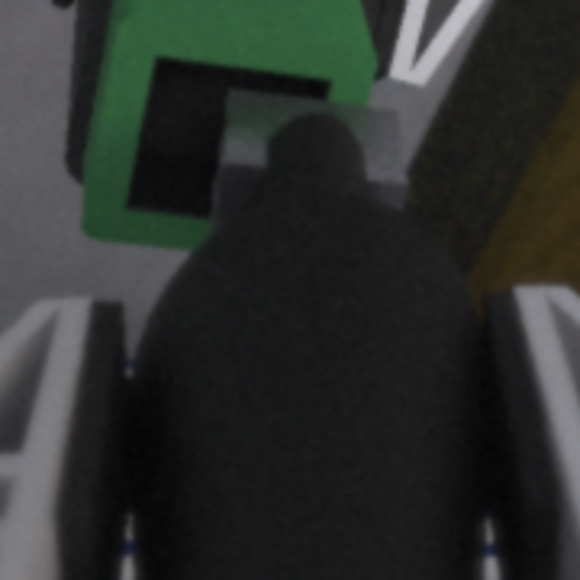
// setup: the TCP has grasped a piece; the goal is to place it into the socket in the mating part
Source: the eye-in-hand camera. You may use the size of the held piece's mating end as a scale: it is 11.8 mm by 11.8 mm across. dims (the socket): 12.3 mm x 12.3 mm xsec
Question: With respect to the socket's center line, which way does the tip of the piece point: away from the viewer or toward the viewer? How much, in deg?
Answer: away, 3.5°

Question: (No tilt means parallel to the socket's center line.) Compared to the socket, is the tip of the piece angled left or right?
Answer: Right.

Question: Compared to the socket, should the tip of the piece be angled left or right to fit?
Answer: Left.

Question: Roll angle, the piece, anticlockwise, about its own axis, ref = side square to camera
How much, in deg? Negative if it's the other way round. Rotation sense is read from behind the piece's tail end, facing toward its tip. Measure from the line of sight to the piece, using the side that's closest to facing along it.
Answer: -9.6

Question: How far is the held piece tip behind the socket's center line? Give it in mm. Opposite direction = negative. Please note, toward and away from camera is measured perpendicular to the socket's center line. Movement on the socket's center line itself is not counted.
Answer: 1.4

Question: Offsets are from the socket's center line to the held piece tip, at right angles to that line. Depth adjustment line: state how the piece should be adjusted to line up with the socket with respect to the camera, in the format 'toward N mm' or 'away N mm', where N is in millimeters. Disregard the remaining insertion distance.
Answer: toward 1.4 mm

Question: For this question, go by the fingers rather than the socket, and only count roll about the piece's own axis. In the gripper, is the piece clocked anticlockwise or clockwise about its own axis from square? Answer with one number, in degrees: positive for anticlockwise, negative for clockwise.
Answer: -9.6

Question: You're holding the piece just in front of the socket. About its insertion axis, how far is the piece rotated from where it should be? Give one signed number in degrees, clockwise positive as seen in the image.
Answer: -3.2°

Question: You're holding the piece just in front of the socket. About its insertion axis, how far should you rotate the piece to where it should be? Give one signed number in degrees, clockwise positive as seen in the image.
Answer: +3.2°

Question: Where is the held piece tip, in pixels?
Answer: [300, 169]

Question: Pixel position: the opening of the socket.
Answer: [227, 145]

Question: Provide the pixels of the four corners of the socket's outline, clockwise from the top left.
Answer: [157, 58], [329, 82], [293, 227], [127, 207]

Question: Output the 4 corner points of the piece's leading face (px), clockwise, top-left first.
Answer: [233, 89], [391, 109], [366, 247], [211, 228]

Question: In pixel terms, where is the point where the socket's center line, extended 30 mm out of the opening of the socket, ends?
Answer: [255, 436]

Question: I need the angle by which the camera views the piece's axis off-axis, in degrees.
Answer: 29.5°

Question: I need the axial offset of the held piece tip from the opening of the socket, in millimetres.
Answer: 2.3 mm

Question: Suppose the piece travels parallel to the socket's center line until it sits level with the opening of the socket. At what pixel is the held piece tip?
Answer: [297, 152]

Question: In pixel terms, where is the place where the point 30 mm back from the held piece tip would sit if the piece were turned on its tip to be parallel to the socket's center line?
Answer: [352, 472]

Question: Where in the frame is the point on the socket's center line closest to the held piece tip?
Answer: [229, 162]

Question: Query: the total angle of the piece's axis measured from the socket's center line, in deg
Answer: 5.6°
